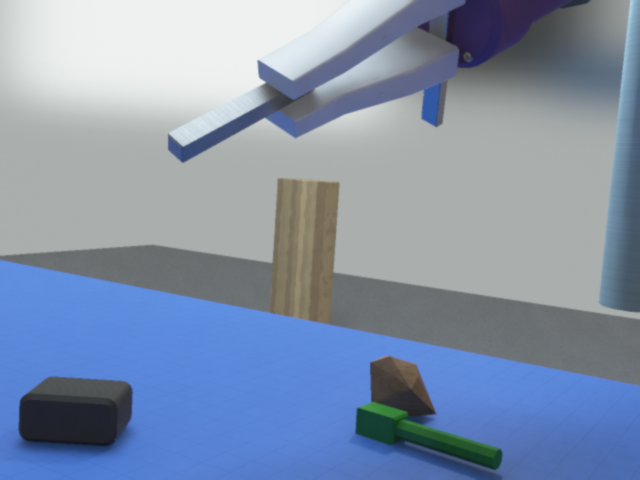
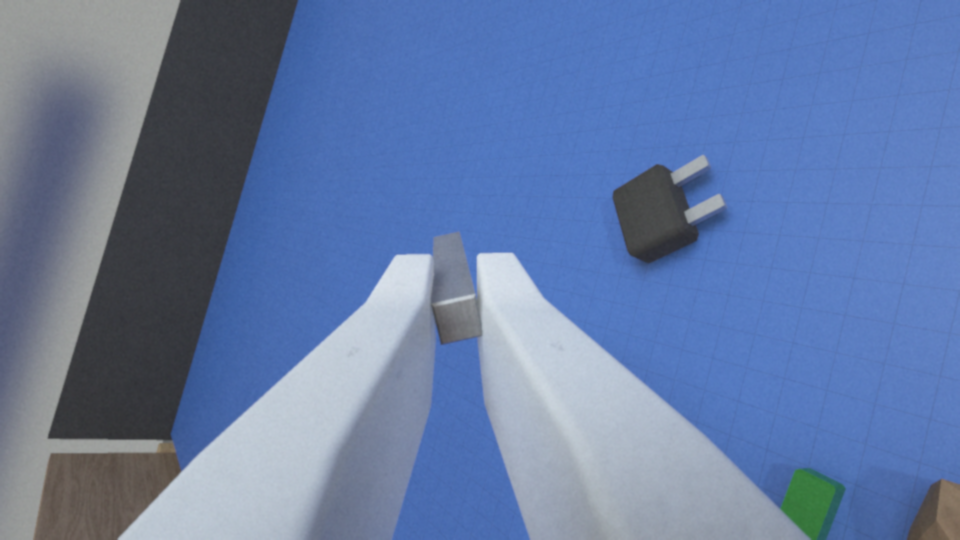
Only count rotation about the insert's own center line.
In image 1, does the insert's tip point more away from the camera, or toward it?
Toward

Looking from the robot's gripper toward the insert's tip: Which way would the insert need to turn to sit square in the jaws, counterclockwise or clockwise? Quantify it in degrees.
Clockwise, 11 degrees

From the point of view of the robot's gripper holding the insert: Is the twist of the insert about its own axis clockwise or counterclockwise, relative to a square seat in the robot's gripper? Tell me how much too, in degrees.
Counterclockwise, 11 degrees
